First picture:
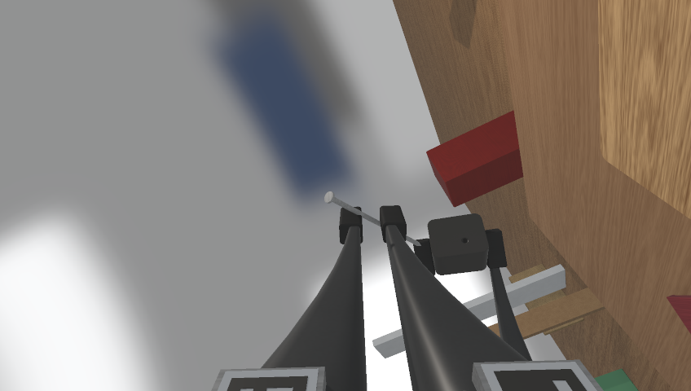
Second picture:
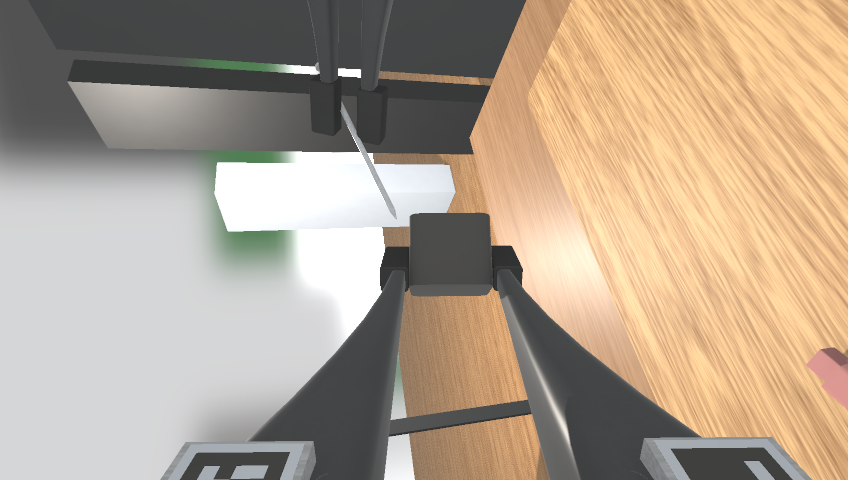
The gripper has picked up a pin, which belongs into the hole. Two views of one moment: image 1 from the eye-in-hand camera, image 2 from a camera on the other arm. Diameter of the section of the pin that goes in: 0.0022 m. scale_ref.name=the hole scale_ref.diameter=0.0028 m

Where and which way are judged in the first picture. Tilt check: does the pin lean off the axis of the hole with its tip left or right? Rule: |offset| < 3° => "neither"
right

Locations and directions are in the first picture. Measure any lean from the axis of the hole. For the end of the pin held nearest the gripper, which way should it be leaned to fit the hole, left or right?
right

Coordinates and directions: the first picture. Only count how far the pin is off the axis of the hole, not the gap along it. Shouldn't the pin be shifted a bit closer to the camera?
No

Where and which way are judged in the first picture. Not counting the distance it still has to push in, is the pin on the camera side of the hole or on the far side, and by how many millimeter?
On the camera side, 0.9 mm.

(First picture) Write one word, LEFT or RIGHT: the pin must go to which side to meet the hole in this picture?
RIGHT

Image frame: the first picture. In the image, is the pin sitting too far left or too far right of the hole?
Left

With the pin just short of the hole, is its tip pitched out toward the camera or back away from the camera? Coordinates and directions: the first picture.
Back away from the camera

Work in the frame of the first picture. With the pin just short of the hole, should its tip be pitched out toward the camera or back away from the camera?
Out toward the camera
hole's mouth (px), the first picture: (464, 240)
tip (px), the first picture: (420, 245)
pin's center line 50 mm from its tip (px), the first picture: (360, 213)
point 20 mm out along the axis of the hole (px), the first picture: (464, 221)
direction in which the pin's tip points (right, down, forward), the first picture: [0.65, 0.36, 0.67]
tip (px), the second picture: (396, 219)
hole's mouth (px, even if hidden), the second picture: (458, 219)
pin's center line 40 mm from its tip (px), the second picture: (351, 127)
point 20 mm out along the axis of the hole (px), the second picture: (457, 169)
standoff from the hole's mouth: 0.6 mm
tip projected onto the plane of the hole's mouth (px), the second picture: (396, 220)
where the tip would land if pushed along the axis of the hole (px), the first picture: (421, 246)
